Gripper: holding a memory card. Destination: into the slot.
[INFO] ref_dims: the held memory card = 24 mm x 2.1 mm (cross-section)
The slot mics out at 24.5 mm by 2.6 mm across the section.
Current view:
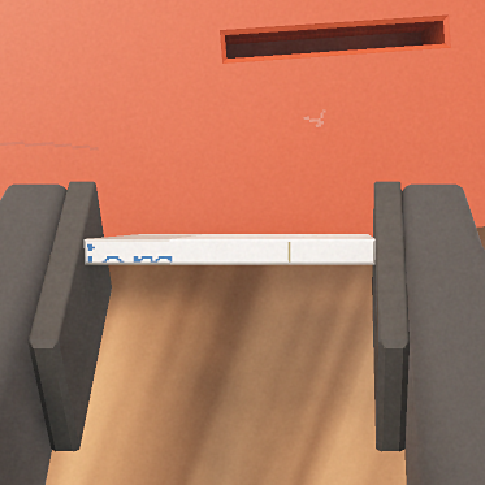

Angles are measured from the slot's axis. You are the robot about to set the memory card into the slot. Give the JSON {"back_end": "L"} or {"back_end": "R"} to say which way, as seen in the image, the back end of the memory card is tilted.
{"back_end": "L"}

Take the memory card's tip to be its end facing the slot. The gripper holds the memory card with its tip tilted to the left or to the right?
The tip is tilted to the right.

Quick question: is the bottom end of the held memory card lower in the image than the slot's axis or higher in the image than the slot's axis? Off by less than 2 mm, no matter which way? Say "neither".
Lower

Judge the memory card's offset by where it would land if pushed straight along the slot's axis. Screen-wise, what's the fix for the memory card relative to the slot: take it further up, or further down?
Take it further up on the screen.

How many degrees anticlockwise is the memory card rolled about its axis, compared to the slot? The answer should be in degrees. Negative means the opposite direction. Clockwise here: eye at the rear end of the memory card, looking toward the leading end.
-4.8

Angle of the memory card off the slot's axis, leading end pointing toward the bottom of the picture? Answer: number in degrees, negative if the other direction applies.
2.1

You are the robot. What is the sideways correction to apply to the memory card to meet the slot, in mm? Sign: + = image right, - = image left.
+10 mm

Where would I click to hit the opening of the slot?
(336,38)

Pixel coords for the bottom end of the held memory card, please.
(255,243)

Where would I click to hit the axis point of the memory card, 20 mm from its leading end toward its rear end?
(240,248)

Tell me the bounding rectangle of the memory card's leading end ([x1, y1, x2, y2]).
[142, 234, 367, 253]

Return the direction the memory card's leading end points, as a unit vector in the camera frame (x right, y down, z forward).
[0.00, -0.05, 1.00]

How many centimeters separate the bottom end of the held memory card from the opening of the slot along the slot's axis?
Hard to tell when looking along the axis: probably 0 to 0.9 cm. A look from the side would help.

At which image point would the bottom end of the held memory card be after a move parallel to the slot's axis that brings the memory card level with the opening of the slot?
(251,241)

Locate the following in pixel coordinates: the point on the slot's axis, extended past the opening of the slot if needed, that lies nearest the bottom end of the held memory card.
(344,34)
